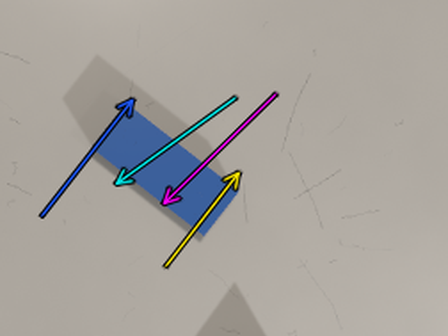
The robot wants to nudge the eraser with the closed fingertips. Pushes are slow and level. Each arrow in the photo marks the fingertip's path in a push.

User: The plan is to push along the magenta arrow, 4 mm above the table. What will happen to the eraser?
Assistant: It slides, and turns clockwise by about 50° (seen from above).
